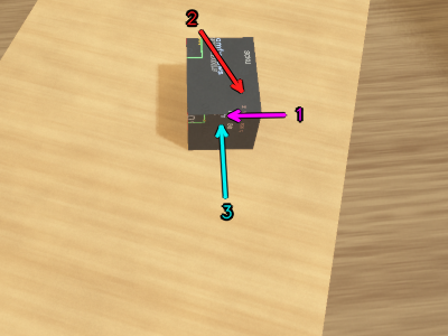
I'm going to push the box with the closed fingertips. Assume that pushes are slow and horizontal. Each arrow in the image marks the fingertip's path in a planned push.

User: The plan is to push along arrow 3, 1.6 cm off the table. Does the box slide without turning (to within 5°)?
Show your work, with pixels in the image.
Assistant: The push goes from (225, 197) to (221, 126).
In the image, it goes mostly up.
The center of mass is at (220, 94). Projected to the push's height, it's at (219, 100).
The push's line passes through the center of mass.
Pushing up, through the center of mass, slides it with almost no turn.
Answer: Yes
